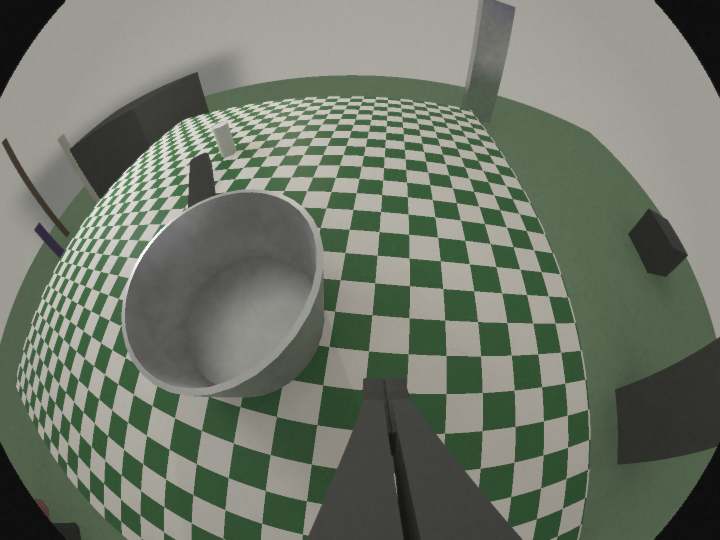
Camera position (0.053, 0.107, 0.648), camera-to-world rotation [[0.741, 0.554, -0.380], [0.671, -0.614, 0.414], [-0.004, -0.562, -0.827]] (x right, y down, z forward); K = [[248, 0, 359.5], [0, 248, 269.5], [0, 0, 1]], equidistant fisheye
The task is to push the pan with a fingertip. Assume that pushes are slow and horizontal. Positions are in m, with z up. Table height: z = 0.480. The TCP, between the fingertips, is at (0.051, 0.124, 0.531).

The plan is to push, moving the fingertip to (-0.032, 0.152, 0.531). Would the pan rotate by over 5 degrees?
Yes
